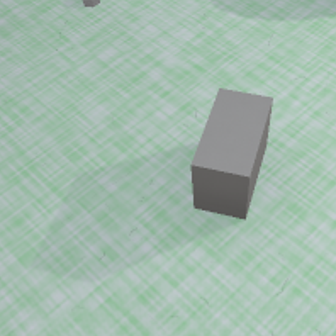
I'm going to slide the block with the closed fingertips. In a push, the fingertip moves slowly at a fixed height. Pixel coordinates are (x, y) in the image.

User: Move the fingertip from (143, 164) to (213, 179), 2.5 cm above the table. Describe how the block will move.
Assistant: It slides, and turns counterclockwise by about 25° (seen from above).
